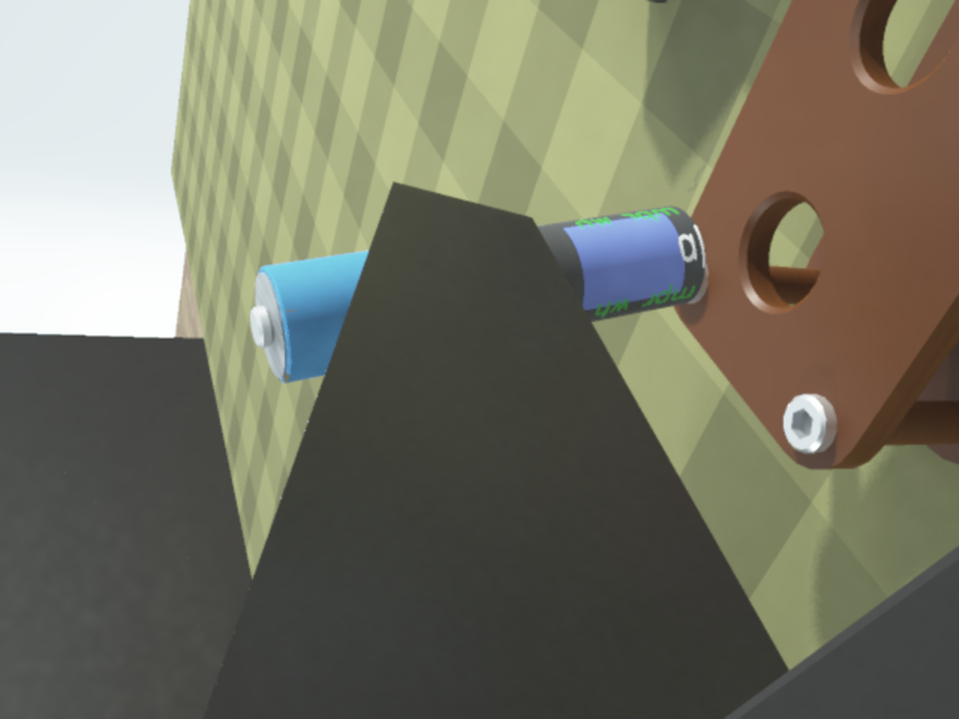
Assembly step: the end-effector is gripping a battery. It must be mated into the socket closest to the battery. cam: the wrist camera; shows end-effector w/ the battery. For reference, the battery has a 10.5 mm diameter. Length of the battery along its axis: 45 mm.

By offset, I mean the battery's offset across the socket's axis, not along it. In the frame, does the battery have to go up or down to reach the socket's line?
It has to go up in the frame.
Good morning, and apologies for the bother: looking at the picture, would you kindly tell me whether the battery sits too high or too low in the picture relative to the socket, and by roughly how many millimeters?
Too low, by 1.2 mm
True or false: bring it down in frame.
False
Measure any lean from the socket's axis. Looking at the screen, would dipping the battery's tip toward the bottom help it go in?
Yes
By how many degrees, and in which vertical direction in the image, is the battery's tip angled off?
12° up
